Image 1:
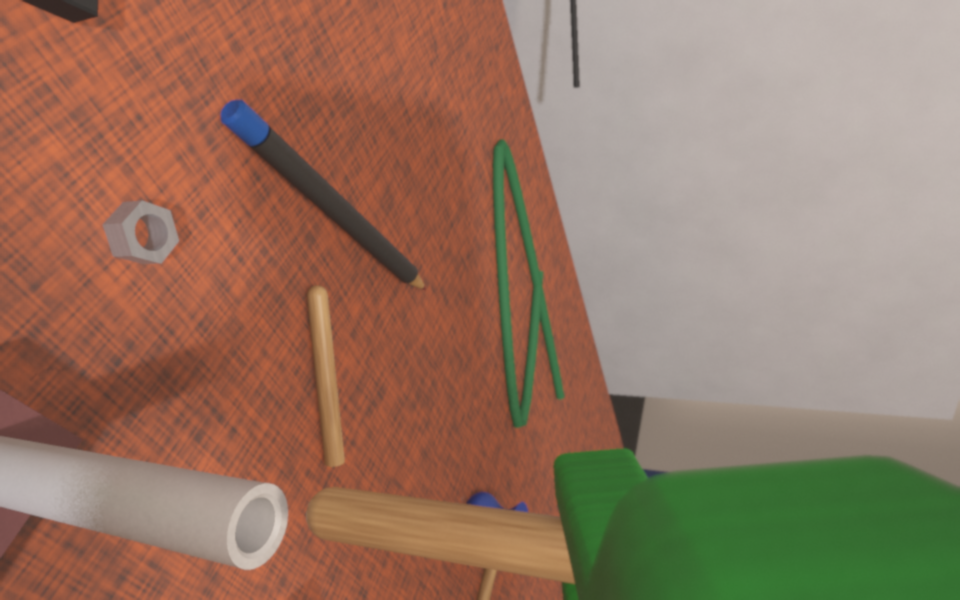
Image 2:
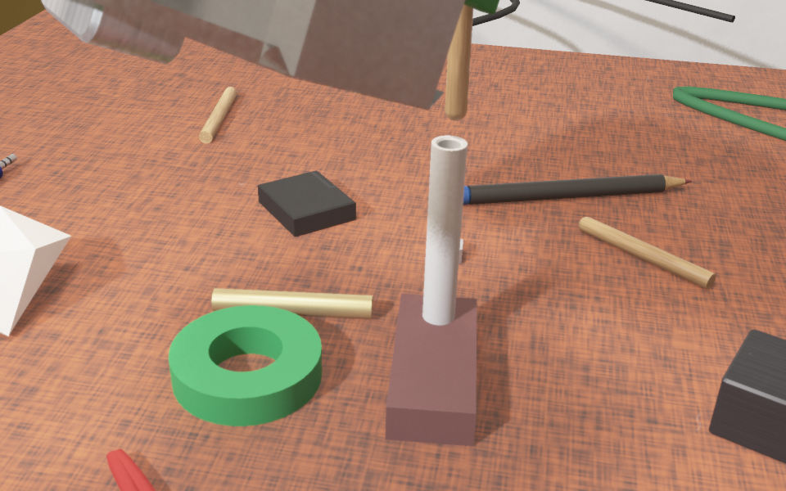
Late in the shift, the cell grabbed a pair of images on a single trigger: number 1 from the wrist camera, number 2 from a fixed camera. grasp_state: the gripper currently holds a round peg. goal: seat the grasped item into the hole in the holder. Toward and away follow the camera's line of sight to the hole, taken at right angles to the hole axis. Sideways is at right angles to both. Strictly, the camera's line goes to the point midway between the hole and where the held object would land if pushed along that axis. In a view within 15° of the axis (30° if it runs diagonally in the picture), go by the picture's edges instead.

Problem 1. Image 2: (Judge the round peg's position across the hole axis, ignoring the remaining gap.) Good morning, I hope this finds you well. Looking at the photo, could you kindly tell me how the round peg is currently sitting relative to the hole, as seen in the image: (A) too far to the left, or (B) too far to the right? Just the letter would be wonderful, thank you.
B
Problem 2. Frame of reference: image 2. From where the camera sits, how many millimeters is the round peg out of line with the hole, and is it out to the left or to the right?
1.4 mm, to the right
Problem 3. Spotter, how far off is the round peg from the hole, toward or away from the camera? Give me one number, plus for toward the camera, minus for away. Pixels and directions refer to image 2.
-3.6 mm
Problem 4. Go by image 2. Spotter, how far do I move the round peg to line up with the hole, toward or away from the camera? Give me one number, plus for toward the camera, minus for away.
+3.6 mm
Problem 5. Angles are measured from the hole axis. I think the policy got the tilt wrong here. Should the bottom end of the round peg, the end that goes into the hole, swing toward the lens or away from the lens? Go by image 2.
away
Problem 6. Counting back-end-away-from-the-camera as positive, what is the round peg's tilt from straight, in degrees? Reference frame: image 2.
2 degrees
